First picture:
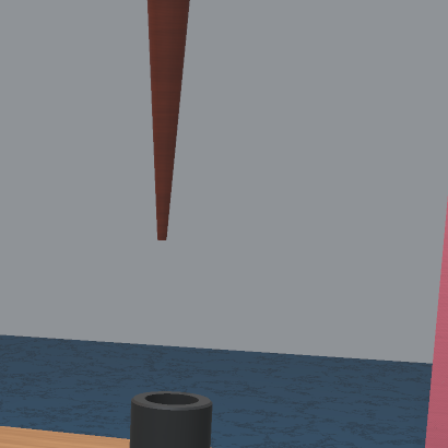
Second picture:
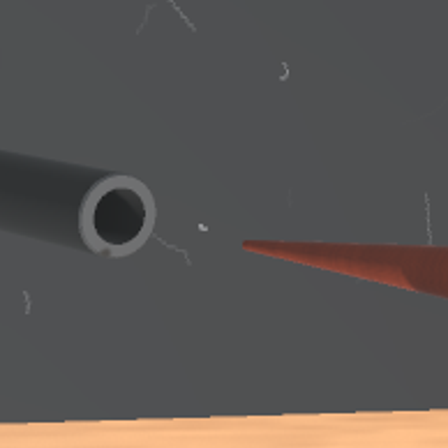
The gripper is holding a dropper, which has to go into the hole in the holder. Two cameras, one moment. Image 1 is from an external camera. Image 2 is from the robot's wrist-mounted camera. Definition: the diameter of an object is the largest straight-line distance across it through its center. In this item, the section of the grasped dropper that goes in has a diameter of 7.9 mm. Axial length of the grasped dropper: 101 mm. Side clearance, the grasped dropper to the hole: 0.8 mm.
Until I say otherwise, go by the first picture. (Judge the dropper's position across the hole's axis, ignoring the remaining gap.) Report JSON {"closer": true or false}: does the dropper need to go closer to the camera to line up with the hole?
{"closer": true}
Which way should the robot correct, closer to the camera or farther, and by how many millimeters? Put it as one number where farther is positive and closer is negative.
-0.8 mm
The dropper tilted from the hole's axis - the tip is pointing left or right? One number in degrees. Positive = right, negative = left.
1
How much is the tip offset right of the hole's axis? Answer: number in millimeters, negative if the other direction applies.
-2.7
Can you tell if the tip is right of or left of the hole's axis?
Left
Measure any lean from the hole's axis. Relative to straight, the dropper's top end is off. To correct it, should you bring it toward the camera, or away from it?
away
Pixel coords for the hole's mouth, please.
(171, 399)
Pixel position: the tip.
(162, 239)
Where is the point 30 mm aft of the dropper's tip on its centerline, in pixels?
(166, 60)
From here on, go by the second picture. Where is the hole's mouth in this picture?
(119, 216)
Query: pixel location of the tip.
(246, 244)
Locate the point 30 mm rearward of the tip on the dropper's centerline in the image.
(389, 264)
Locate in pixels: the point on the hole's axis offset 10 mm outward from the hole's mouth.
(157, 224)
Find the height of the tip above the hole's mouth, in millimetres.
28.1 mm
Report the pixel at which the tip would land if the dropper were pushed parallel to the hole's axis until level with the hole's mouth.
(134, 219)
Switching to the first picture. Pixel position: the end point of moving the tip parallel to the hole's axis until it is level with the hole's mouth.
(156, 397)
